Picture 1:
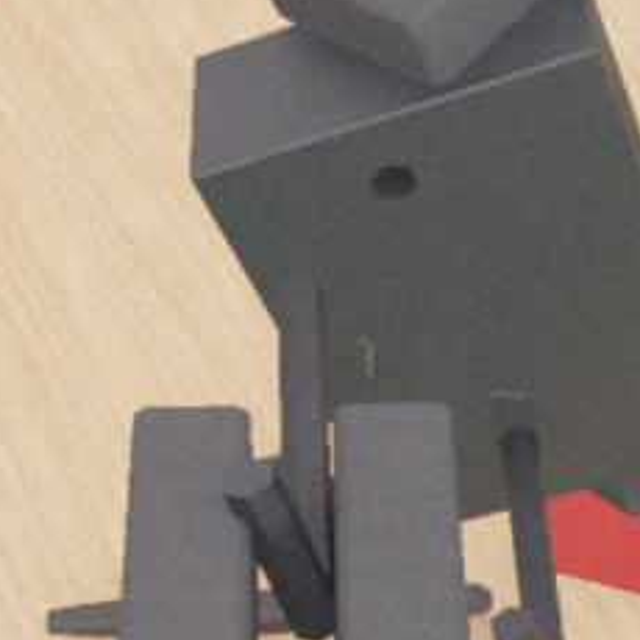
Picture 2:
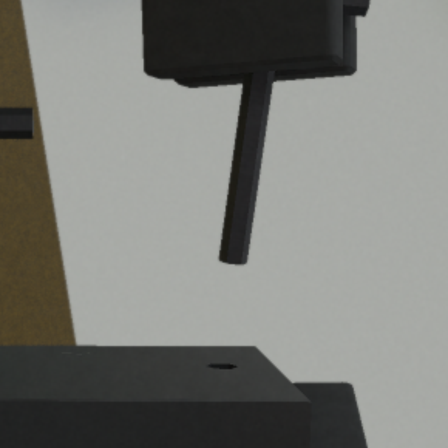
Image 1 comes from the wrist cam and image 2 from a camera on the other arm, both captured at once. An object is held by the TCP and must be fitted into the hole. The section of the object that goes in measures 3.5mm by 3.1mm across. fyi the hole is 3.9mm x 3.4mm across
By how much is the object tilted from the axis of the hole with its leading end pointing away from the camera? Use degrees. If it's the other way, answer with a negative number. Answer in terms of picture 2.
2
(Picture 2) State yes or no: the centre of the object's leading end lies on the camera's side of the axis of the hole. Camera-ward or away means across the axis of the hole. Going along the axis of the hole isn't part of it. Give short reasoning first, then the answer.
Picture 2: leading end at [232, 263], hole at [221, 366]
Picture 1: leading end at [300, 291], hole at [394, 182]
Let g be the gap along the axis, d the offset away from picture 2's camera, and s the offset to the right in picture 2
s ≈ 1.0 mm
In picture 2 it looks 12.7 mm out along the axis: 0.98 g + 0.18 d = 12.7
In picture 1 it looks -7.6 mm across the axis (right is positive): -0.99 d - 0.15 s = -7.6
Solving: g = 11.6 mm, d = 7.5 mm
Answer: no
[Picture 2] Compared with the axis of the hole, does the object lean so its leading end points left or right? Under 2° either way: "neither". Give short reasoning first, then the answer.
Leading end at [232, 263]
20 mm back along its center line: [256, 96]
If it were straight, that would be at [236, 96]
The difference has a component of 19.2 px right
At about 8.49 px/mm, that's 19.2 / 8.49 = 2.3 mm
Its tail end leans asin(2.3 / 20) = 7° that way, so its leading end points left
Answer: left
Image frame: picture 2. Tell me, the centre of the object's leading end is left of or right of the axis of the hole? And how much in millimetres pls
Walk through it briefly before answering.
Leading end at [232, 263], hole at [221, 366]
Gap along the axis ≈ 11.5 mm
Pushed straight in, it lands at [230, 355]
Its miss has a component of 8.1 px right
Scale that way ≈ 8.36 px/mm
Offset = 8.1 / 8.36 = 1.0 mm
Answer: 1.0 mm right
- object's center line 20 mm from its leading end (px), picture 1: [305, 471]
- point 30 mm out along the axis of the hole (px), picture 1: [415, 469]
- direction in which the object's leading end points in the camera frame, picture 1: [-0.03, -0.59, 0.80]
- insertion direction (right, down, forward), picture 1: [-0.03, -0.69, 0.73]
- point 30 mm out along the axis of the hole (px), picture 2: [228, 104]
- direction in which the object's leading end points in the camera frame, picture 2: [-0.11, 0.97, 0.20]
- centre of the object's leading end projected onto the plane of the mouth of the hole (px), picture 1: [298, 191]
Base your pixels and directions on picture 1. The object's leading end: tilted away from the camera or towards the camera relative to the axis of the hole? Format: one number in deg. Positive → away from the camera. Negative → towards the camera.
7
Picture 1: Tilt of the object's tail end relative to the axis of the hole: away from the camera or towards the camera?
towards
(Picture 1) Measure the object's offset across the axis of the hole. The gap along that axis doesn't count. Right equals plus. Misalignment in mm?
-7.6 mm
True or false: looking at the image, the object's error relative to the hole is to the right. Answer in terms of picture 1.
False
